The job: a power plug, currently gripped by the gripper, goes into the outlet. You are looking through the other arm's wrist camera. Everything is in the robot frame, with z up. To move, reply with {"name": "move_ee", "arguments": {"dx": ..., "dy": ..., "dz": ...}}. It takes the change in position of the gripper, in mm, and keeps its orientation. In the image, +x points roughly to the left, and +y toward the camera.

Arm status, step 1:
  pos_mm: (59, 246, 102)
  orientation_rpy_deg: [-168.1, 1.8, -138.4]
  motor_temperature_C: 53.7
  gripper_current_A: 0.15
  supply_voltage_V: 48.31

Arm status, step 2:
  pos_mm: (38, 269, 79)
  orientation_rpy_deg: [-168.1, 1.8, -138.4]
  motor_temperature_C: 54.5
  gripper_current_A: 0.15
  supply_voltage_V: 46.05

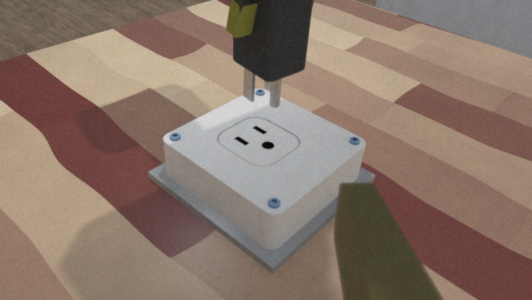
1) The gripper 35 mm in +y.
{"name": "move_ee", "arguments": {"dx": 0, "dy": 35, "dz": 0}}

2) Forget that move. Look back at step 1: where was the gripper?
(59, 246, 102)
